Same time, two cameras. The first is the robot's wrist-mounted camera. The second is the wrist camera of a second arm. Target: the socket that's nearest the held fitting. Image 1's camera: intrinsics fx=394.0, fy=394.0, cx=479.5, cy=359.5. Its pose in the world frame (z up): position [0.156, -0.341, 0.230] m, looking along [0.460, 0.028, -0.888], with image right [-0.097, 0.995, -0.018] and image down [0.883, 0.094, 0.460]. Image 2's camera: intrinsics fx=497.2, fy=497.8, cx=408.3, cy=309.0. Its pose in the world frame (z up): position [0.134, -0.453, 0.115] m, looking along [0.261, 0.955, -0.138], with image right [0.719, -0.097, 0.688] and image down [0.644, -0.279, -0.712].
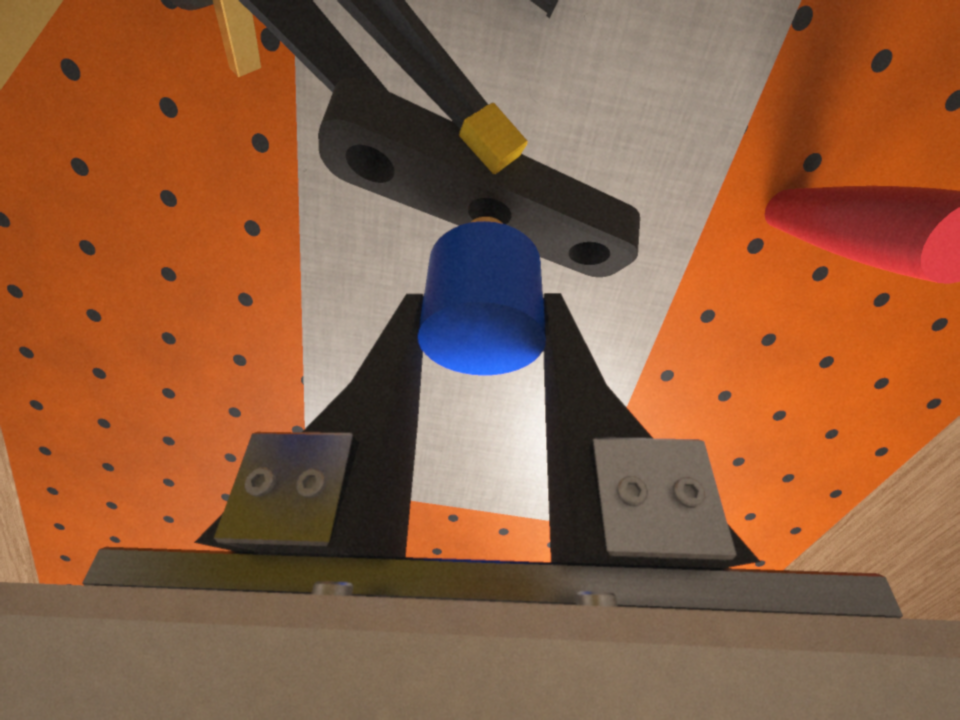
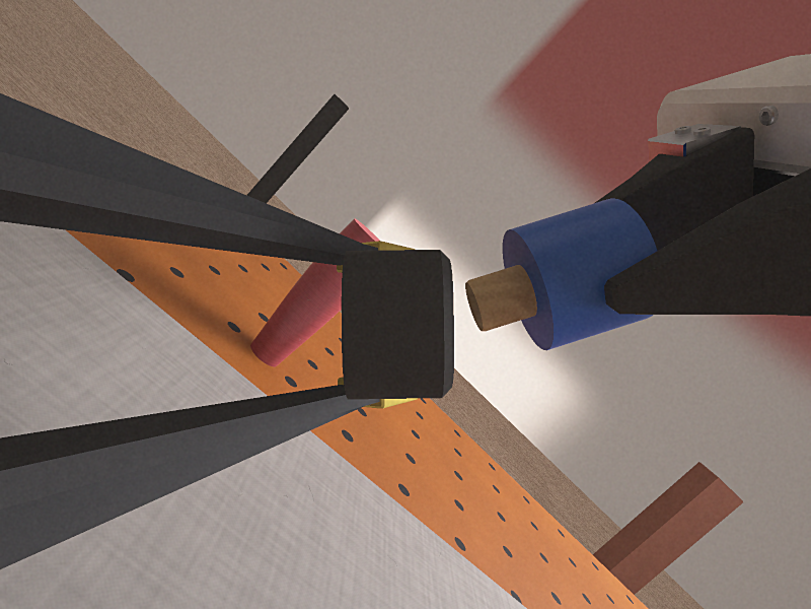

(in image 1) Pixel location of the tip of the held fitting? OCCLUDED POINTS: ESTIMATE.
(486, 234)
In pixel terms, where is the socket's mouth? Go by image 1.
(489, 213)
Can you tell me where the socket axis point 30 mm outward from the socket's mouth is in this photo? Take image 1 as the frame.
(472, 300)
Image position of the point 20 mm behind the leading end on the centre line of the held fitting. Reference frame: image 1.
(484, 285)
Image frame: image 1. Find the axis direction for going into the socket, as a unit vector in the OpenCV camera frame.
[0.17, -0.94, 0.29]
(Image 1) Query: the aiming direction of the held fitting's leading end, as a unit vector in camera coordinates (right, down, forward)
[0.04, -0.85, 0.53]
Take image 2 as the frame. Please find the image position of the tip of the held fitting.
(473, 306)
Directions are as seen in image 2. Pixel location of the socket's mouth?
(434, 317)
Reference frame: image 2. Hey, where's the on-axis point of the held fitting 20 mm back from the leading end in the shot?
(551, 282)
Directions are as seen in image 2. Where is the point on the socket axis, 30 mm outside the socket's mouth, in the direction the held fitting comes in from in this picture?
(557, 316)
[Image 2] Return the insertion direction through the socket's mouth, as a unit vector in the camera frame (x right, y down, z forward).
[-1.00, 0.01, 0.00]
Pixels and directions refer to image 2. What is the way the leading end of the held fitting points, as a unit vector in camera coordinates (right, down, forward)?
[-0.95, 0.30, -0.04]
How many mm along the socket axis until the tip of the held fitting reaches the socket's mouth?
9 mm
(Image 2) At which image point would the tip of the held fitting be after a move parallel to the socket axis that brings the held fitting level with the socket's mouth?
(434, 307)
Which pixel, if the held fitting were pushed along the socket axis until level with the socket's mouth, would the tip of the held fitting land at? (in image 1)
(491, 208)
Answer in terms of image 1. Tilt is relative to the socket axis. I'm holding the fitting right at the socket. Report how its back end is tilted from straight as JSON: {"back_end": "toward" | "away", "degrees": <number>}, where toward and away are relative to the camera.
{"back_end": "toward", "degrees": 16}
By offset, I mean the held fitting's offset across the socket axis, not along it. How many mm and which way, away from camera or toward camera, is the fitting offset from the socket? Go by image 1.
3 mm toward the camera.
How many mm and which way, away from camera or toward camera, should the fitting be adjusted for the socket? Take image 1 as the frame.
3 mm away from the camera.
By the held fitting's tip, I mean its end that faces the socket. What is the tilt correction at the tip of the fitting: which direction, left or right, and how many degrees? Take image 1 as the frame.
Right, 6°
